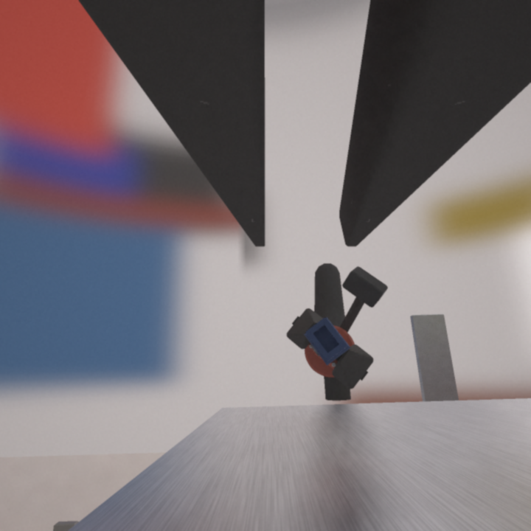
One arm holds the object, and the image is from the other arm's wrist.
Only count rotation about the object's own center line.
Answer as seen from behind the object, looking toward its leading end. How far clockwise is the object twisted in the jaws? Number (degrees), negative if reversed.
-14
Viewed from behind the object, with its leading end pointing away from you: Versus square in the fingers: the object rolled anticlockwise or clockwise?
anticlockwise
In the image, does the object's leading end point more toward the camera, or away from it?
toward
